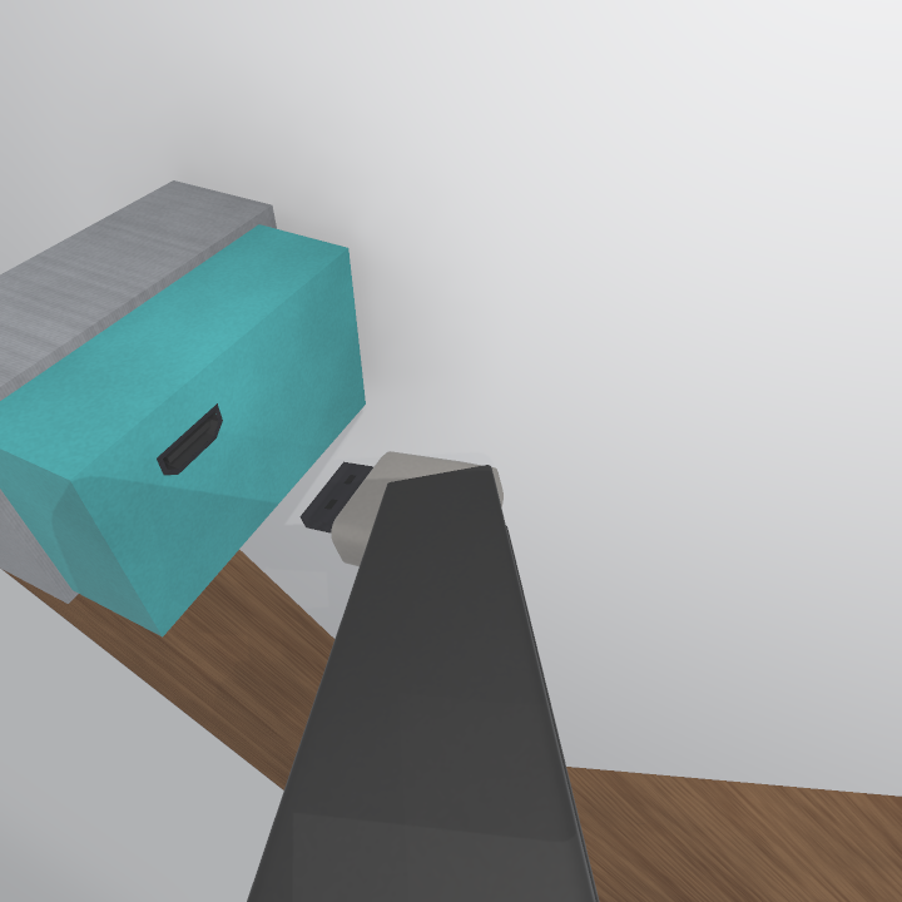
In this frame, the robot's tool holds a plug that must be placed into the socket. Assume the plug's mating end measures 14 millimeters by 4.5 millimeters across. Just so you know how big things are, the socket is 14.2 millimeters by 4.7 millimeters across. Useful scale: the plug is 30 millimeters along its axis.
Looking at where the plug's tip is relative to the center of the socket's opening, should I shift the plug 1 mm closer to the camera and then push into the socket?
Not yet. Swing the plug's rear end 9 degrees down in the image and 12 degrees farther from the camera, pivoting on its leading end. Then make that move, and slide it straight in.
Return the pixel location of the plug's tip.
(325, 497)
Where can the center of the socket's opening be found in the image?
(193, 443)
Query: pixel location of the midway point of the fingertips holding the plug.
(450, 507)
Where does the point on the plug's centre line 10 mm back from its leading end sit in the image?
(372, 506)
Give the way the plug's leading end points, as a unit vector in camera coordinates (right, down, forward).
[-0.87, -0.12, 0.47]
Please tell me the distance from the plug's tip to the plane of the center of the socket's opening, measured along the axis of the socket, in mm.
29
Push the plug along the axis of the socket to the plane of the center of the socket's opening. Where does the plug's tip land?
(197, 445)
